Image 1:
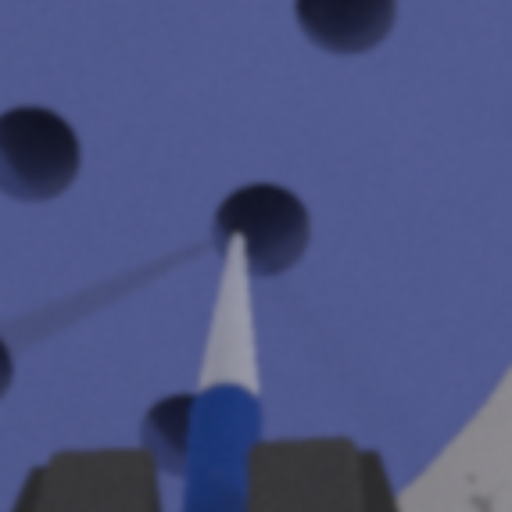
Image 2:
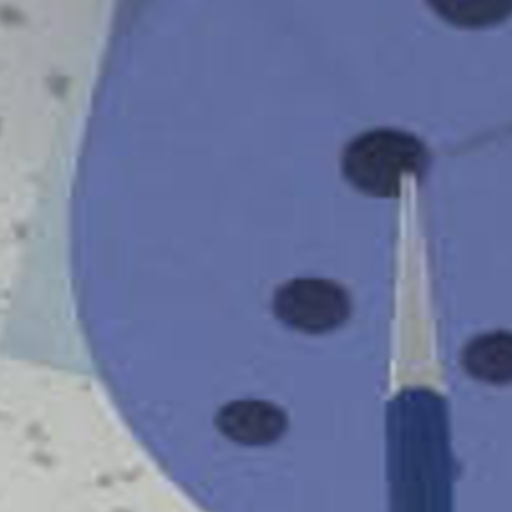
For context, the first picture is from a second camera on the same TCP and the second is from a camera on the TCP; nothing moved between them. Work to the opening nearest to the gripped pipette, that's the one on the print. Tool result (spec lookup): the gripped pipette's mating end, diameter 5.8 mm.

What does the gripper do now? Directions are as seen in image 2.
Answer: Tilt the gripped pipette's rear end 4.0° farther from the camera, pivoting on its leading end. Shift the gripped pipette 2.8 mm left. Then slide it straight in.
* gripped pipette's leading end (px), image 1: [237, 239]
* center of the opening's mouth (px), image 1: [261, 230]
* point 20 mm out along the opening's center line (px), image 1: [266, 294]
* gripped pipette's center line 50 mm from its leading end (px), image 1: [223, 480]
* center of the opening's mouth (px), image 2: [386, 163]
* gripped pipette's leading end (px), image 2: [408, 177]
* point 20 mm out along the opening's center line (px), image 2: [381, 280]
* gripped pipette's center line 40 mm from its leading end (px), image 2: [417, 418]
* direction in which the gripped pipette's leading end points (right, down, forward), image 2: [0.07, -0.68, 0.73]
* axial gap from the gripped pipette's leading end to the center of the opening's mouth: 2.6 mm
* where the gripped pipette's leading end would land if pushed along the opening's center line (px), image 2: [409, 163]
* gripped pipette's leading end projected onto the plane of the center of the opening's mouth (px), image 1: [237, 232]

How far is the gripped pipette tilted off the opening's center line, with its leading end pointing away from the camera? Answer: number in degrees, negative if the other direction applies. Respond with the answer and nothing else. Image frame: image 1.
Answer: -4.0

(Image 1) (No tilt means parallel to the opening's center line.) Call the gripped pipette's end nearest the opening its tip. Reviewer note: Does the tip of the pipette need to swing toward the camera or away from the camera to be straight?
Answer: The tip needs to swing 4.0° away from the camera.
